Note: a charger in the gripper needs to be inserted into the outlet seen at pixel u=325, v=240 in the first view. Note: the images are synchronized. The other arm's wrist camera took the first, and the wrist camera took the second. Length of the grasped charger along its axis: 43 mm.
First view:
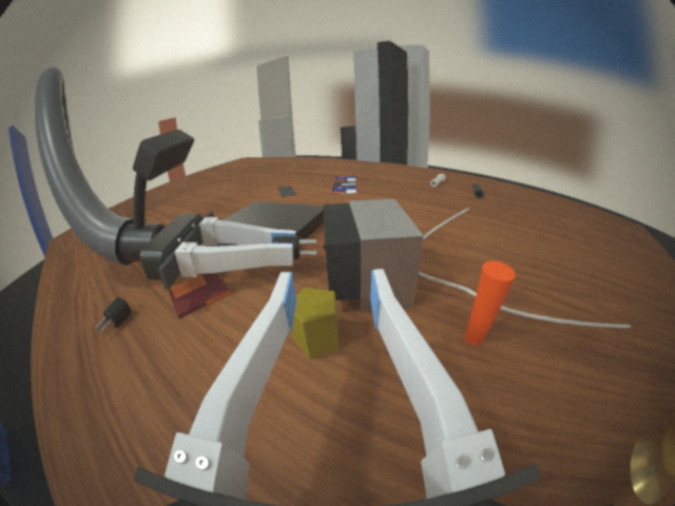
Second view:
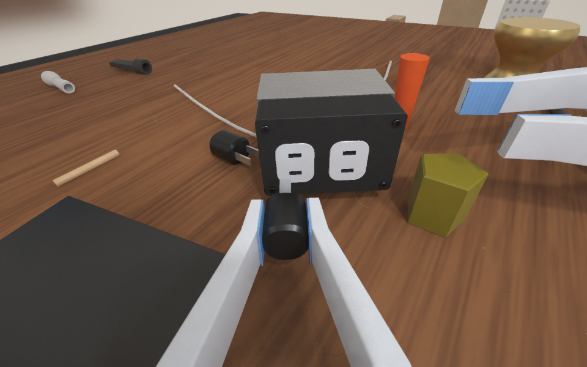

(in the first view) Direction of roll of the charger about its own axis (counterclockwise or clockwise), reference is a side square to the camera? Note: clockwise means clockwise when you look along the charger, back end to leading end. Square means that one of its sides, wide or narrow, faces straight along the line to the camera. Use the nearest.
clockwise
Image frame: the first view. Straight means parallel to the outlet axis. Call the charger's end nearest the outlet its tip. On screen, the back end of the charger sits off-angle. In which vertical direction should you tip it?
Down
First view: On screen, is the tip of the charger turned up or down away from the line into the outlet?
down
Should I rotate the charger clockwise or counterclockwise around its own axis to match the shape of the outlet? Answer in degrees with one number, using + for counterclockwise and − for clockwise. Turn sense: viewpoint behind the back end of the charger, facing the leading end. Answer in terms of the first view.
1
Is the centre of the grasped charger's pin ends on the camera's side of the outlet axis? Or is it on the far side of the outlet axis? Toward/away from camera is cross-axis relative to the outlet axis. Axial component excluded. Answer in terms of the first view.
far side
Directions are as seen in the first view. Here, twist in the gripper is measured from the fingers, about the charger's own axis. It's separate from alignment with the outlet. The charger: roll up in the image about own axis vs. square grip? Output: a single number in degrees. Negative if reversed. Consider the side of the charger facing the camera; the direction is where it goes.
0
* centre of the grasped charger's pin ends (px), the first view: x=316, y=247
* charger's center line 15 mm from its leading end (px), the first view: x=301, y=247
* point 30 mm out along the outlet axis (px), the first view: x=294, y=242
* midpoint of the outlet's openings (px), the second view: x=295, y=164
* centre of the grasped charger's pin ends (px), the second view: x=285, y=188
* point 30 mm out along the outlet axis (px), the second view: x=297, y=199
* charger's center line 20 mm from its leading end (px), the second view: x=285, y=211
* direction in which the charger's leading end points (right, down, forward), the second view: [-0.03, -0.58, 0.81]
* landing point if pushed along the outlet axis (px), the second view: x=285, y=178
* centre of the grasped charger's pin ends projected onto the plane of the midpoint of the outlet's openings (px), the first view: x=326, y=246
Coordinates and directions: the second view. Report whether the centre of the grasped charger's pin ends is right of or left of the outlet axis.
left
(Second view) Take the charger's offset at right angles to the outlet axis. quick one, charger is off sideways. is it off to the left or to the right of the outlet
to the left
